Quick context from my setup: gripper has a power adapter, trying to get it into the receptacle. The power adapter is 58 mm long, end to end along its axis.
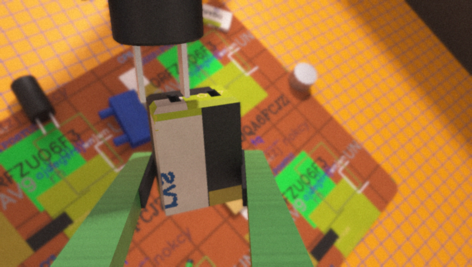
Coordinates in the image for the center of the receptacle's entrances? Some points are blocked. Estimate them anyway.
(193, 95)
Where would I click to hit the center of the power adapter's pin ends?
(164, 98)
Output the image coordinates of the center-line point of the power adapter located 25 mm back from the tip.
(155, 9)
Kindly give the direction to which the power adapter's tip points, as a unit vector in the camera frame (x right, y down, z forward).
[0.02, 0.93, 0.37]
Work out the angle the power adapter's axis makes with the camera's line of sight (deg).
73.9 deg
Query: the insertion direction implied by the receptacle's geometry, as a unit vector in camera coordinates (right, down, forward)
[0.04, 0.92, 0.39]
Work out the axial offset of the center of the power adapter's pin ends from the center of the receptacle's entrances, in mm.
2.0 mm
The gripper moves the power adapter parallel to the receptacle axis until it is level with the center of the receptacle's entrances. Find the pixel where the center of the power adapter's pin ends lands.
(164, 104)
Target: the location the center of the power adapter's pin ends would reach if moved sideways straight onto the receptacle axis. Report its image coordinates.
(193, 89)
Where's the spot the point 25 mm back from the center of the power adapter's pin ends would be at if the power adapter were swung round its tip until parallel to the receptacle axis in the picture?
(154, 9)
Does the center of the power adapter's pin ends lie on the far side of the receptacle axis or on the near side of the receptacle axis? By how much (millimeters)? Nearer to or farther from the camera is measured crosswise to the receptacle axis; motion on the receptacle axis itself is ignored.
Near side, 6.7 mm
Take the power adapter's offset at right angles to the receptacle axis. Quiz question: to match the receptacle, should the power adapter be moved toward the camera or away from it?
Away from it
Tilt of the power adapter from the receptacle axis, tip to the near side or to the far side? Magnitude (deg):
Near side, 1.1 deg
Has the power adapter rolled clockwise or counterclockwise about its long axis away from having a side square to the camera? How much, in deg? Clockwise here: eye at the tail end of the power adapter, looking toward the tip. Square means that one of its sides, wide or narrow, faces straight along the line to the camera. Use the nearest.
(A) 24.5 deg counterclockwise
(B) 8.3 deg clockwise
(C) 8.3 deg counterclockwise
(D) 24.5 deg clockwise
C
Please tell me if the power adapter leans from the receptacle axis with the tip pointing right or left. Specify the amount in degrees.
Left, 1.1 deg
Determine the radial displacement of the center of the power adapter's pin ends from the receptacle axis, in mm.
11.2 mm
